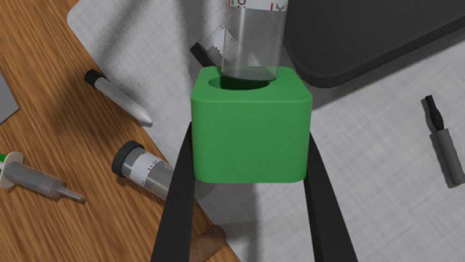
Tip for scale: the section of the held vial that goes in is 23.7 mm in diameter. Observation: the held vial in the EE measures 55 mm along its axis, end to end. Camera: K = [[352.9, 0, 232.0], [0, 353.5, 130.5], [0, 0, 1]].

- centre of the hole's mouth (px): (238, 82)
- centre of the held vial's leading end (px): (249, 75)
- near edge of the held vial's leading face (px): (249, 81)
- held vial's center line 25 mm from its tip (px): (255, 13)
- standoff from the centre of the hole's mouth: 1.1 mm
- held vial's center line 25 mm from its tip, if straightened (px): (250, 13)
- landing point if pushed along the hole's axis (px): (249, 77)
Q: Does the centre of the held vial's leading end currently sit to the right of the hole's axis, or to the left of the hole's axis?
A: right
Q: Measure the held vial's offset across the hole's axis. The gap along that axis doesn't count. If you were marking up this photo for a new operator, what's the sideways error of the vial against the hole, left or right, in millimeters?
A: Right, 4.2 mm
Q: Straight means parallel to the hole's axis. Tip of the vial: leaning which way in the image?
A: Left
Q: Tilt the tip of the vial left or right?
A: Right
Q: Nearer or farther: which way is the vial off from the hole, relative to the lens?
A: Farther
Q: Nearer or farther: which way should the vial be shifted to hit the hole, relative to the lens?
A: Nearer
